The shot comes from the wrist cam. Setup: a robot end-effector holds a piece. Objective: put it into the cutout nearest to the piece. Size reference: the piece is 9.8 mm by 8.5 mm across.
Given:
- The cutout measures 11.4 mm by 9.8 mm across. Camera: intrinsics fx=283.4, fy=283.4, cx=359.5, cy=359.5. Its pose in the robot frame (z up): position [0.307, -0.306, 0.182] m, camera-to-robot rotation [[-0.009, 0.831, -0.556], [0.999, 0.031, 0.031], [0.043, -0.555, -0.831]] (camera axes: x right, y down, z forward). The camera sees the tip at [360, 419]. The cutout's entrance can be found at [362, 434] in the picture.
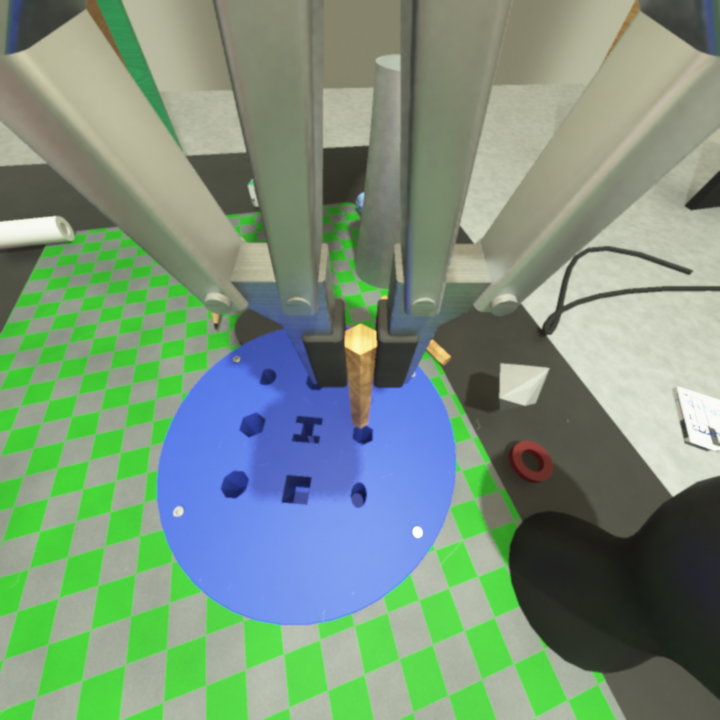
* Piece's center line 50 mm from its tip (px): [360, 380]
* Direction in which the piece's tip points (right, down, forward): [0.00, 0.46, 0.89]
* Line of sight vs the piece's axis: 16°
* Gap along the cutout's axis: 2.0 mm
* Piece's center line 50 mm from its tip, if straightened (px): [366, 367]
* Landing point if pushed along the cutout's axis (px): [360, 420]
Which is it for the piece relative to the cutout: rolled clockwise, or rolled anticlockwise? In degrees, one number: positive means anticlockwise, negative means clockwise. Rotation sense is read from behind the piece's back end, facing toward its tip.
4
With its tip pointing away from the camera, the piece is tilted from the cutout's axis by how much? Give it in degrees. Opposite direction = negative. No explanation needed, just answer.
6
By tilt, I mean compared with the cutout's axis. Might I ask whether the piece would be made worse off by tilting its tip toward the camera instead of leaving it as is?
No
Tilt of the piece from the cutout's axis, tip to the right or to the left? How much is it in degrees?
Right, 2°
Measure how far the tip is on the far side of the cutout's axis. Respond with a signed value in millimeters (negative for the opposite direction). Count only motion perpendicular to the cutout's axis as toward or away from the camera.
6.9
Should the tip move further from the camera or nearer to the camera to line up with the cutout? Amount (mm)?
Nearer, 6.9 mm
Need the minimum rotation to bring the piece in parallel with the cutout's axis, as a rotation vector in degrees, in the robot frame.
[-2, -6, 0]
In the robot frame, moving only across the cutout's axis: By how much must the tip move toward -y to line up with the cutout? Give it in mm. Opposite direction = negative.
-1.5
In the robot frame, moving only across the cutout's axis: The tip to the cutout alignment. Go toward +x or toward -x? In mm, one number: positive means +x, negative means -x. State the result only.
7.1
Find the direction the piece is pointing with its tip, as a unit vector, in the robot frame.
[-0.11, 0.04, -0.99]
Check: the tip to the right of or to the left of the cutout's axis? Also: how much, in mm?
Left, 2.4 mm
